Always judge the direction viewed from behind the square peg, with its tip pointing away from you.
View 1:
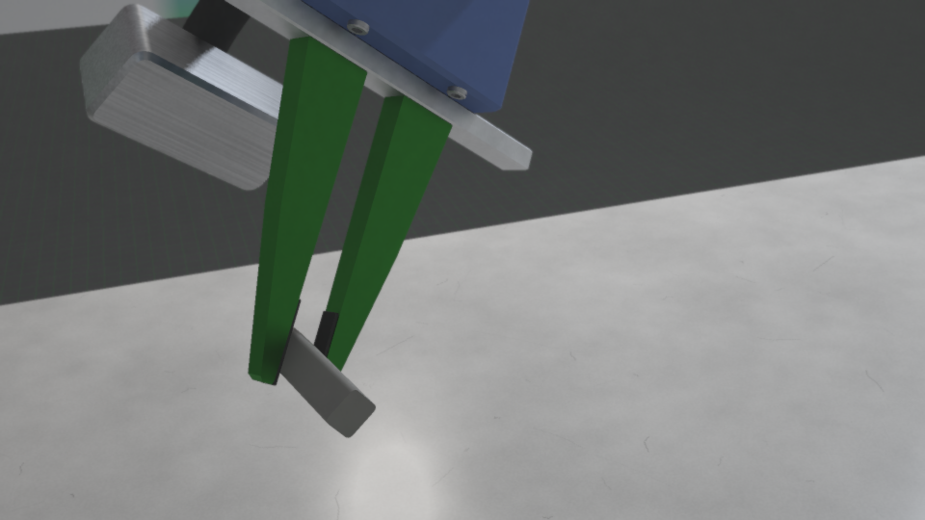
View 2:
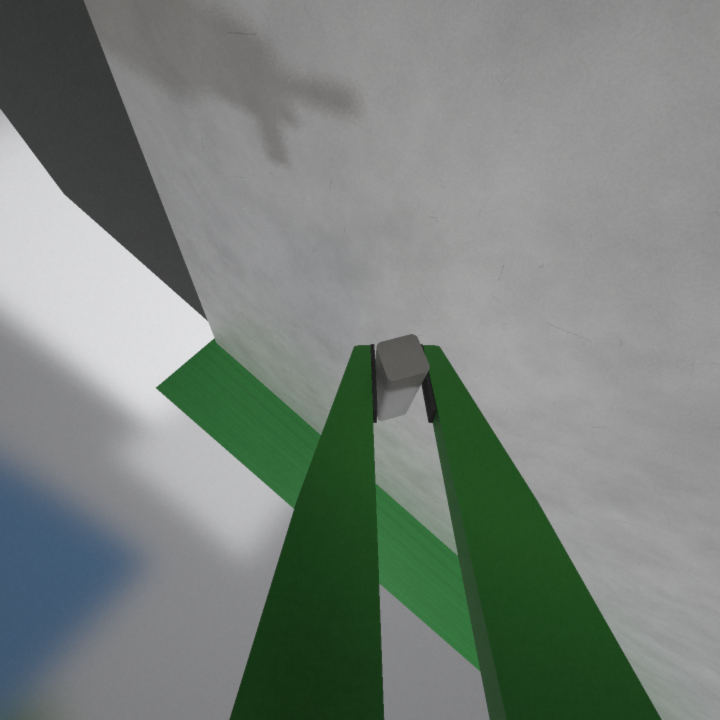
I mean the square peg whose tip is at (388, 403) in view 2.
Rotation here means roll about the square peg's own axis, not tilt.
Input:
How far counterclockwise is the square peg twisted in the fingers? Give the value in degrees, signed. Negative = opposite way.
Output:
16.4

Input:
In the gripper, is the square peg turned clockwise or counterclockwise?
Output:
Counterclockwise

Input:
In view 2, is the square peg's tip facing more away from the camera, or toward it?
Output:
Away

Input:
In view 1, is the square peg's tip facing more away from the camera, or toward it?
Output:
Toward
